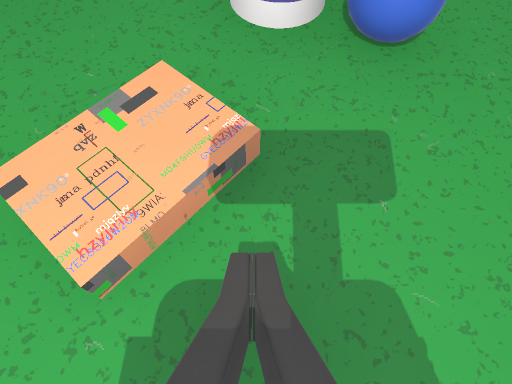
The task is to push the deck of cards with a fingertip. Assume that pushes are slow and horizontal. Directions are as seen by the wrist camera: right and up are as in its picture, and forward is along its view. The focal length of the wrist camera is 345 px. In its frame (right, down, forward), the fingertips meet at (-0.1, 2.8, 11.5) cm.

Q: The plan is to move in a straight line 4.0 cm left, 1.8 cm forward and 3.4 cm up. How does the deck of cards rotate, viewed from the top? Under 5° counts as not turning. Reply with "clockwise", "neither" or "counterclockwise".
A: neither
